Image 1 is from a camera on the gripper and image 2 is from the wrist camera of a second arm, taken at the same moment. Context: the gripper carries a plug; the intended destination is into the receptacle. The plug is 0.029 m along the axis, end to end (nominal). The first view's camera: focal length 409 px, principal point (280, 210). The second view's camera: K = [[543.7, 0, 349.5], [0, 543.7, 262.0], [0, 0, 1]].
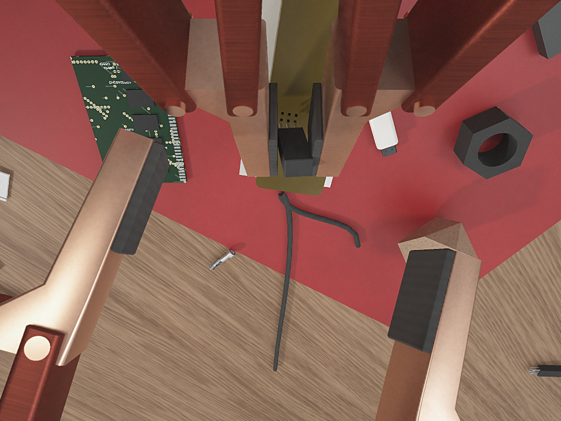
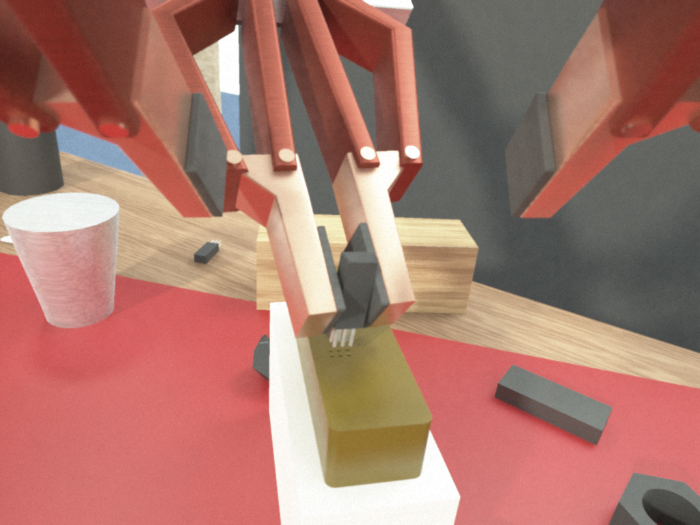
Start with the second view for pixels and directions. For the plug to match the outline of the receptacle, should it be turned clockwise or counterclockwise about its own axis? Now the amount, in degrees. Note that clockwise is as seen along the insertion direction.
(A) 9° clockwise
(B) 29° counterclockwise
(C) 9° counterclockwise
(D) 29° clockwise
A

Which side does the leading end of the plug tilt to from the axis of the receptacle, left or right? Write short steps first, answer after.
Leading end at (340, 343)
20 mm back along its center line: (353, 284)
If it were straight, that would be at (345, 283)
The difference has a component of 8.1 px right
At about 3.61 px/mm, that's 8.1 / 3.61 = 2.2 mm
Its rear end leans asin(2.2 / 20) = 6° that way, so its leading end points left
Answer: left

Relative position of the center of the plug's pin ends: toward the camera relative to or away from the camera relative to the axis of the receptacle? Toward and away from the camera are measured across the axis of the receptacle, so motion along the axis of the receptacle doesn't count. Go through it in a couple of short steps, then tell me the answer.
The second view: leading end at (340, 343), receptacle at (340, 352)
The first view: leading end at (287, 126), receptacle at (288, 117)
Let g be the gap along the axis, d the offset away from the second view's camera, and s the offset to the right in the second view
s ≈ 0.0 mm
In the second view it looks 2.7 mm out along the axis: 0.81 g + 0.59 d = 2.7
In the first view it looks 3.1 mm out along the axis: 0.39 g - 0.83 d + 0.39 s = 3.1
Solving: g = 4.5 mm, d = -1.6 mm
Answer: toward

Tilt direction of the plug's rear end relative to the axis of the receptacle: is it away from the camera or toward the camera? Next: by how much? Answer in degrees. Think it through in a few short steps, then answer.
If it were straight, the plug would be seen about 55° from end-on
It's seen about 56° from end-on
Its rear end leans 56 - 55 = 1° away from the camera, so its leading end points toward the camera
Answer: away, 1°

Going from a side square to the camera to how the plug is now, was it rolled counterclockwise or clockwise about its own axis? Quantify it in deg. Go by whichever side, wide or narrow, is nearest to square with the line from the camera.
counterclockwise, 27°
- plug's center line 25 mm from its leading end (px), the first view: (297, 162)
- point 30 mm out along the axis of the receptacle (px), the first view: (290, 157)
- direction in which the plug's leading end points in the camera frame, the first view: [-0.11, -0.60, 0.79]
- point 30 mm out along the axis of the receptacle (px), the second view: (347, 263)
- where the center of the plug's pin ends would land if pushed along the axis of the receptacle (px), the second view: (339, 355)
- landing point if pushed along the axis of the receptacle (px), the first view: (287, 121)
